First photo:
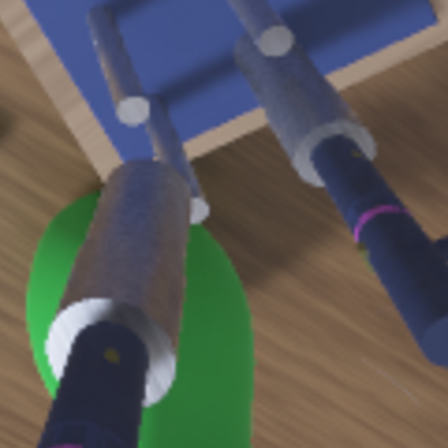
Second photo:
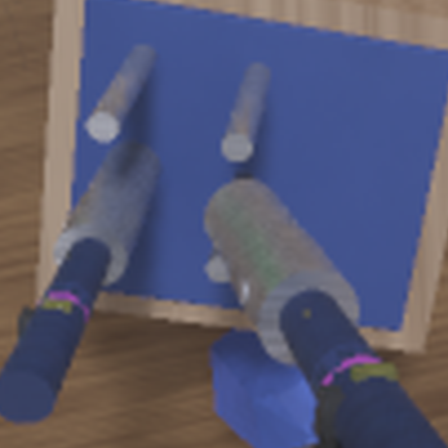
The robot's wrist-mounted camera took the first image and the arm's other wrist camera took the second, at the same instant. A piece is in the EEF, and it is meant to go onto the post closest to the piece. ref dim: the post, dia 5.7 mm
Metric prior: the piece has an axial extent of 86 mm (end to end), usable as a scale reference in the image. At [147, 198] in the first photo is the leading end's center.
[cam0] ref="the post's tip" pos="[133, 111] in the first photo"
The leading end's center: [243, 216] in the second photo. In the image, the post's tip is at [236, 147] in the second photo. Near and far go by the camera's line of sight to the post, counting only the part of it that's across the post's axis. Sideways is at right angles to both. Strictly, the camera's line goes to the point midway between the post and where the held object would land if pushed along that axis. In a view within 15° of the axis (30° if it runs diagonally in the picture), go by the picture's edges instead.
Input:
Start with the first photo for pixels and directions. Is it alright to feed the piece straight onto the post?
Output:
No. Tilt the piece's back end 12° to the right and 15° away from the viewer, pivoting on its leading end. Move the piece 2 mm to the right and 4 mm away from the viewer. Then slide it straight on.
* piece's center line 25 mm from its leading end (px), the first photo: [127, 282]
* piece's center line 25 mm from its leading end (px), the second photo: [280, 273]
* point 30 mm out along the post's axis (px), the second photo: [215, 222]
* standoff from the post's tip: 30 mm
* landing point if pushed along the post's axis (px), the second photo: [260, 143]
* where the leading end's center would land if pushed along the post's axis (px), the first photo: [113, 97]
